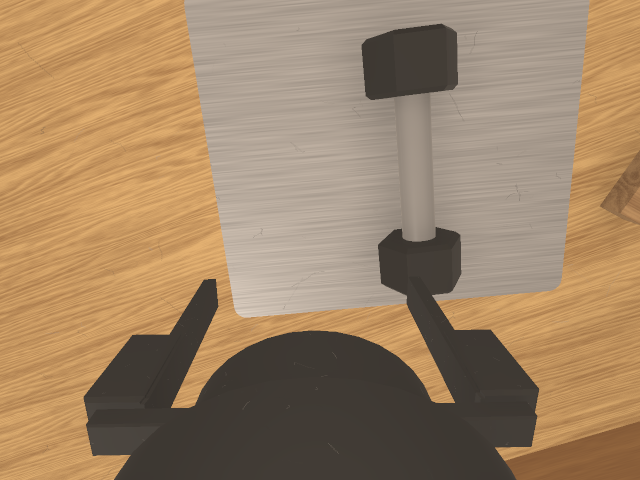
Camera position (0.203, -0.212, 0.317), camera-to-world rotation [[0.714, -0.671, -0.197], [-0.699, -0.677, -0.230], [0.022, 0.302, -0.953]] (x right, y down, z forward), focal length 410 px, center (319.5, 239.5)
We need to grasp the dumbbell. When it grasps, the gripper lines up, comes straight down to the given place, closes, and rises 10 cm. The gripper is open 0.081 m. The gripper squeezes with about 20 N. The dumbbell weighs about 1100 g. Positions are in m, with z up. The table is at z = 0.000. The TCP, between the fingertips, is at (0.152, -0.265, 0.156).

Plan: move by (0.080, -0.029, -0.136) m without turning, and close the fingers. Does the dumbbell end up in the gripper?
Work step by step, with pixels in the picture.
Open fingertips: (363, 165) and (474, 165)
Their height above the table: 0.020 m
Way in: clear.
The fingers overlap it by 0.019 m from their tips.
Width at the pads: 0.025 m
Once gripped, the pads press on it about 5° from head-on.
Weight: about 1100 g
Center of mass: (415, 169), 0.002 m horizontally from the middle of where it's gripped
The pads can hold that.
Answer: Yes.

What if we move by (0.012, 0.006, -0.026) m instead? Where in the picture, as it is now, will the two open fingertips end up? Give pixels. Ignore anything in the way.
(236, 243) and (405, 241)

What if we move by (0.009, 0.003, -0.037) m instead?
(239, 245) and (399, 244)

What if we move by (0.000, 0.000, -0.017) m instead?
(225, 276) and (398, 274)

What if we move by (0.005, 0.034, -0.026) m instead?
(181, 214) and (355, 212)

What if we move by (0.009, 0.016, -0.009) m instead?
(207, 246) and (393, 244)

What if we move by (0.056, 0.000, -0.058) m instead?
(310, 178) and (460, 177)

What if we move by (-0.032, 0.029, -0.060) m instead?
(165, 250) and (308, 248)

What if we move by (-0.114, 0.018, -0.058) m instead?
(90, 353) and (224, 350)
